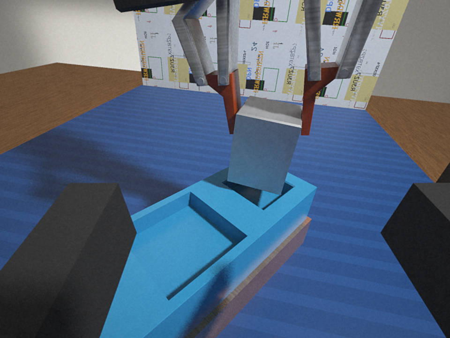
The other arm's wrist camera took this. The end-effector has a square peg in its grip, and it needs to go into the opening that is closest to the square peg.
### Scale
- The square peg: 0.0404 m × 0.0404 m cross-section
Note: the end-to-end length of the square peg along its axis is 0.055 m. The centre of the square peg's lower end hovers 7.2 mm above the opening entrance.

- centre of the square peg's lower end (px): (257, 173)
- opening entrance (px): (258, 184)
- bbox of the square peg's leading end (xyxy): [228, 156, 283, 194]
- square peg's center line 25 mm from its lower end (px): (263, 147)
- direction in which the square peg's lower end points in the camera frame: [-0.10, 0.82, 0.57]
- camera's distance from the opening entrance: 19.2 cm
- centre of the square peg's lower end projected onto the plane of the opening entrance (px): (256, 181)
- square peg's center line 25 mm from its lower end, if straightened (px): (262, 146)

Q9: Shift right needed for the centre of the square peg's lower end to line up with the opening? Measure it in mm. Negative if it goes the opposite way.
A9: 2.0

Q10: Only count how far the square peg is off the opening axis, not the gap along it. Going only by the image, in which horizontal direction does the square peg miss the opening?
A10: Leftward

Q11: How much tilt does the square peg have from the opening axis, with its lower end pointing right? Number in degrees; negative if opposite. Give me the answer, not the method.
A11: -3

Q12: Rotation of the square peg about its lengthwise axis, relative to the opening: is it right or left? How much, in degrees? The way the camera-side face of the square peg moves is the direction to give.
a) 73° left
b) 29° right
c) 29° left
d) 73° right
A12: b

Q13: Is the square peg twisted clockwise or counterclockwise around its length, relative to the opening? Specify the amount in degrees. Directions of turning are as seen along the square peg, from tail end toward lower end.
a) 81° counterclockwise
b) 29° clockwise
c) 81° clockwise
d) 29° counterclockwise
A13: d

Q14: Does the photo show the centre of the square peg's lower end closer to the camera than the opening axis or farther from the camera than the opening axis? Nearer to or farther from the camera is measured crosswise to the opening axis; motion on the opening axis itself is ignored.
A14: farther

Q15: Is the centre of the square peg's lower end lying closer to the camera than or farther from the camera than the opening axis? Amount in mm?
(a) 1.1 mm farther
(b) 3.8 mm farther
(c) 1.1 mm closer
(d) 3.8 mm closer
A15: b

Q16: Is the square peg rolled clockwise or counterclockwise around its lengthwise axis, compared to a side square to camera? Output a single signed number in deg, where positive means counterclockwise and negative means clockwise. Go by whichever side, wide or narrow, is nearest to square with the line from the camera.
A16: -3
